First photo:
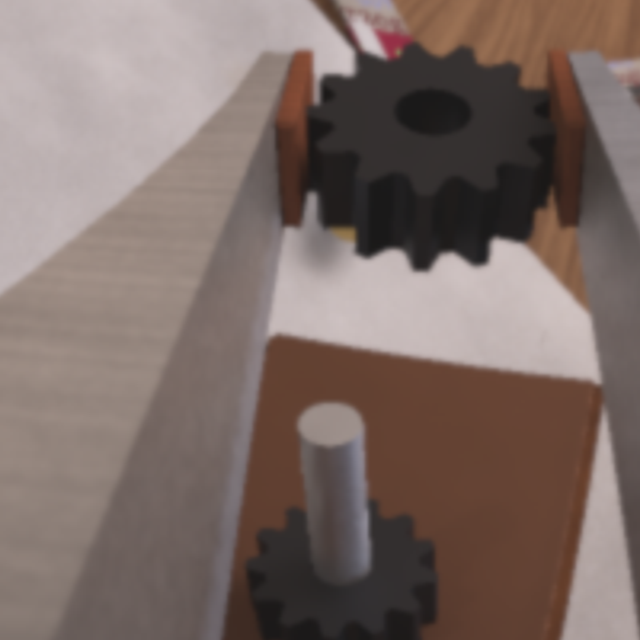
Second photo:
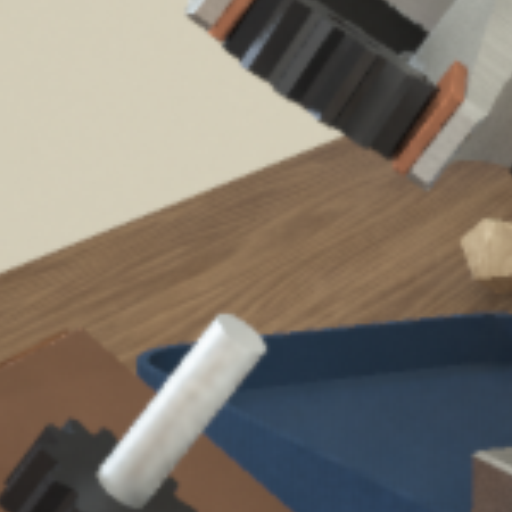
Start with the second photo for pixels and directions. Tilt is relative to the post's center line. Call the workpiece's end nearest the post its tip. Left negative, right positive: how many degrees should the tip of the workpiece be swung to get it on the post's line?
-3.4°

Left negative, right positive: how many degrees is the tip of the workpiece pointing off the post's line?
3.4°

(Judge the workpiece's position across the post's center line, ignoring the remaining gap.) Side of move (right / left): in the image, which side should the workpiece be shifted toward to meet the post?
Right

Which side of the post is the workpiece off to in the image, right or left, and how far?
Left, 12.4 mm

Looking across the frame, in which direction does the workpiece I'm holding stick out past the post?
To the left.

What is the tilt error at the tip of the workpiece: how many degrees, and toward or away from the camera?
9.4° toward the camera

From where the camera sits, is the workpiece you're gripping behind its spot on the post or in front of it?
In front

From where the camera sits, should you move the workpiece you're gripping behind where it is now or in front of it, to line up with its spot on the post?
Behind
